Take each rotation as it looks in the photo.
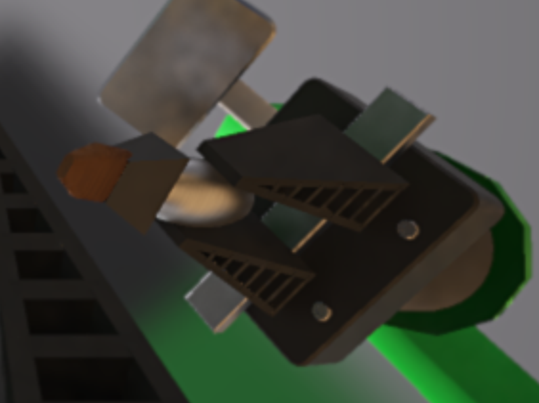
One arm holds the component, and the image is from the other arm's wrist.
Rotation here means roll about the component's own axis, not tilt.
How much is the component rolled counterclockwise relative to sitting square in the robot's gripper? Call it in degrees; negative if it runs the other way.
+10
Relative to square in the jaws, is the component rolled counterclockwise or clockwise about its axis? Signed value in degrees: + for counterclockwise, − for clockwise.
+10
